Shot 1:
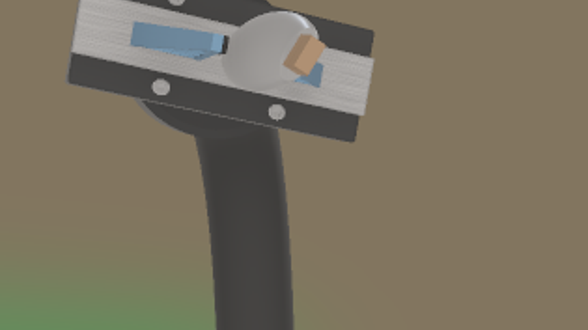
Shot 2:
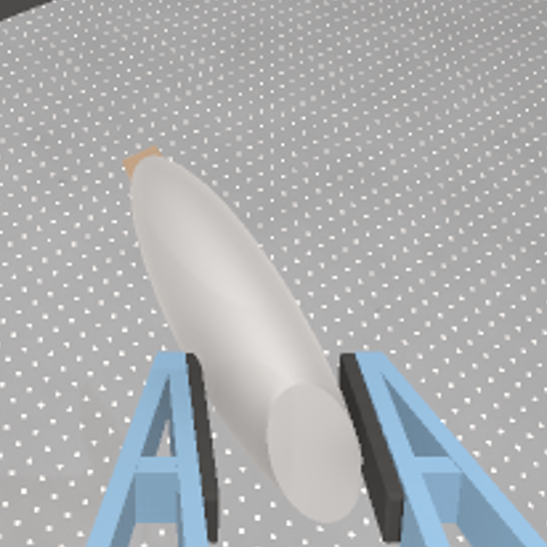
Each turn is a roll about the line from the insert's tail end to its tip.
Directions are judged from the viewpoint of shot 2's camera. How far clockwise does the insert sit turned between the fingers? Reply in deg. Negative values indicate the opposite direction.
-21

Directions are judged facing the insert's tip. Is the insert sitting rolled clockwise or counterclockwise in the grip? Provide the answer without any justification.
Clockwise

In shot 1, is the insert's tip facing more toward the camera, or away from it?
Toward

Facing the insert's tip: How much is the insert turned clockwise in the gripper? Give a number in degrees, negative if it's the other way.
21
